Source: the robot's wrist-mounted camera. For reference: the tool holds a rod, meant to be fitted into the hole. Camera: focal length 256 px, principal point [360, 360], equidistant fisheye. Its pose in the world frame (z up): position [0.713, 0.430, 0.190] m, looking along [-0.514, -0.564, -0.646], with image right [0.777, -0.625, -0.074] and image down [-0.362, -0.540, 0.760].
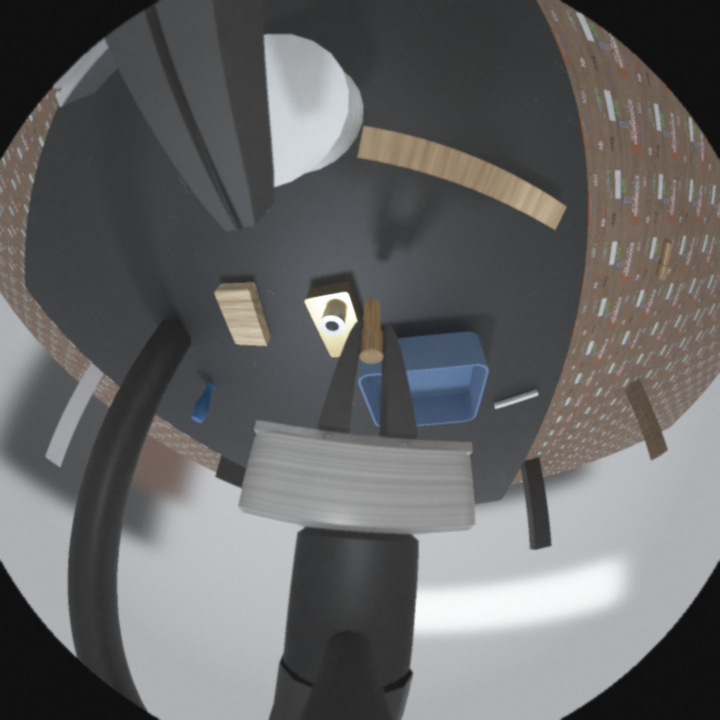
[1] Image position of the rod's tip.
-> [372, 304]

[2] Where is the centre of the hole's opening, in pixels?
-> [332, 325]

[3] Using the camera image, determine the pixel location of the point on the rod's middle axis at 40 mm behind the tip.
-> [371, 349]

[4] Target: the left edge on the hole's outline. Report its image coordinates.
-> [324, 324]

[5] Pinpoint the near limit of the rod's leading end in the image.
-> [373, 298]

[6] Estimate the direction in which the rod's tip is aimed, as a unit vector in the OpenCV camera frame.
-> [0.04, -0.83, 0.56]

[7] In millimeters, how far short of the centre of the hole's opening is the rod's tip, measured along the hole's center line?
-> 4.5 mm

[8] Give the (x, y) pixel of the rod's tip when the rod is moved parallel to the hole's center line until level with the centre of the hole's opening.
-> [372, 300]

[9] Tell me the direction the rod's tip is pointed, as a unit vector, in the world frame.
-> [0.05, 0.11, -0.99]

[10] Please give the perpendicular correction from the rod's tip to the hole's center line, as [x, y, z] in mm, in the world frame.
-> [-41.4, -1.1, 0.0]

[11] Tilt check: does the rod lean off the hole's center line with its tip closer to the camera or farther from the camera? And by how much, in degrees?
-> Closer, 6.3°

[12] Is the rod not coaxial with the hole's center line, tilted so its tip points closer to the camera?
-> Yes

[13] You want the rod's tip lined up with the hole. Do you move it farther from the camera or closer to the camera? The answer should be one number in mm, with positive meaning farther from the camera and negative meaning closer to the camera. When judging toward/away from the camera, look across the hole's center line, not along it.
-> 31.0

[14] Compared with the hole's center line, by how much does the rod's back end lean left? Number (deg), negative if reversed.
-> -2.8
